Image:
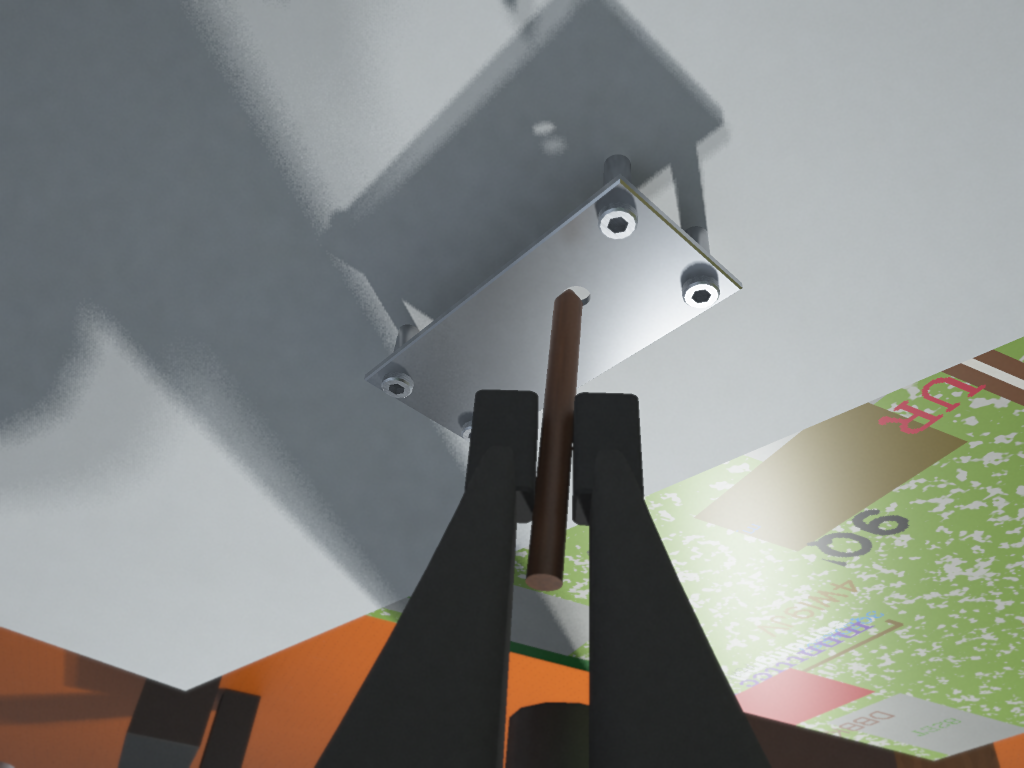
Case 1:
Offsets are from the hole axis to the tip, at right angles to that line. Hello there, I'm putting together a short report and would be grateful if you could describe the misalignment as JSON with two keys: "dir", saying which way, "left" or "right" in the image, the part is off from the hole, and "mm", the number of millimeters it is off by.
{"dir": "left", "mm": 1.3}
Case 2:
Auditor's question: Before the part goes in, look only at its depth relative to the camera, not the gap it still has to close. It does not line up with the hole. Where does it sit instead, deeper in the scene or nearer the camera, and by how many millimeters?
Nearer the camera, 7.5 mm
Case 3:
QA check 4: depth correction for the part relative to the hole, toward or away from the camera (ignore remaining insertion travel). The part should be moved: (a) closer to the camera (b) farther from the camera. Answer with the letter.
b
